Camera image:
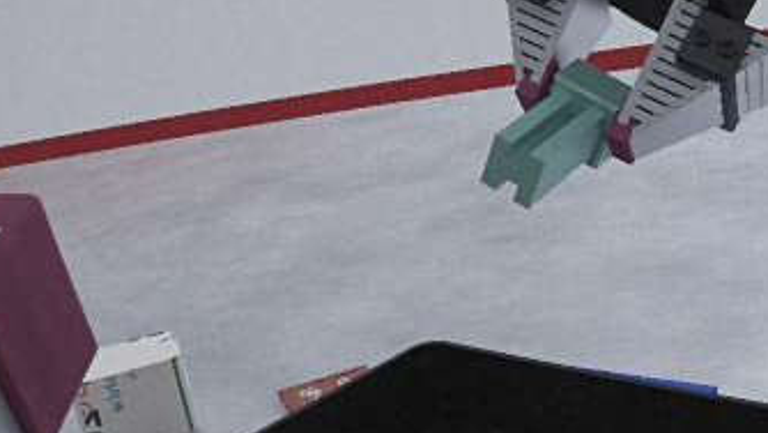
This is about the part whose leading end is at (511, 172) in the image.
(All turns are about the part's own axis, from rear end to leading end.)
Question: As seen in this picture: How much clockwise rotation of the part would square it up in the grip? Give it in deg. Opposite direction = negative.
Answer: -5
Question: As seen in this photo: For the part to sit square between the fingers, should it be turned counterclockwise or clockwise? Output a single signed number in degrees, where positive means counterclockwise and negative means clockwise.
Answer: 5
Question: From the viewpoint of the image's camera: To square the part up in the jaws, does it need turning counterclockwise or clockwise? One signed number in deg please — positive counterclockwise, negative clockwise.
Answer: 5
